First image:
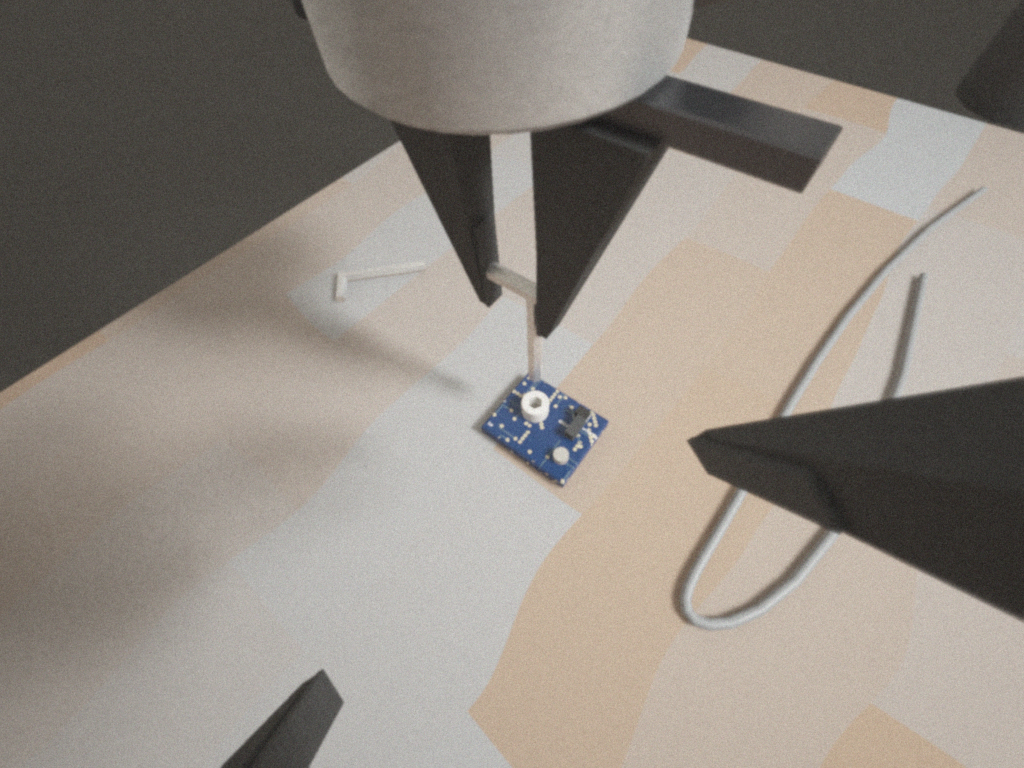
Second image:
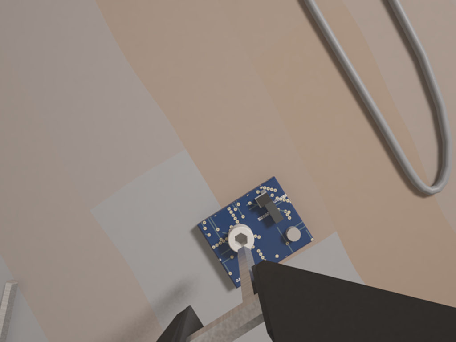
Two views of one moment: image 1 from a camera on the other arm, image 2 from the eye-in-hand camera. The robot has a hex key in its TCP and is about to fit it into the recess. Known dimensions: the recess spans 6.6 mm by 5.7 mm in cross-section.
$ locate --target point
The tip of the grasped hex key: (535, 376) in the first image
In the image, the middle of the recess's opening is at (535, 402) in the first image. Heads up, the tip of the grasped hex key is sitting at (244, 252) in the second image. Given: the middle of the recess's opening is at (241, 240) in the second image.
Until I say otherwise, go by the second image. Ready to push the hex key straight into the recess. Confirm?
Yes. It's lined up and straight, so slide it straight in.
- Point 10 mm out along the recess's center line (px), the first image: (535, 390)
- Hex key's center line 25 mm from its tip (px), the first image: (534, 338)
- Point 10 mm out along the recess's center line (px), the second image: (242, 245)
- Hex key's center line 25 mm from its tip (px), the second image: (248, 275)
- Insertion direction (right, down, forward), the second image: [0.00, 0.00, 1.00]
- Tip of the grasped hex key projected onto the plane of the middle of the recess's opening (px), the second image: (241, 240)
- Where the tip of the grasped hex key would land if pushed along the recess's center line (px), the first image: (535, 402)
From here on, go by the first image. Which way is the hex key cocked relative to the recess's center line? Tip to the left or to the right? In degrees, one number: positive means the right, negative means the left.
0.0
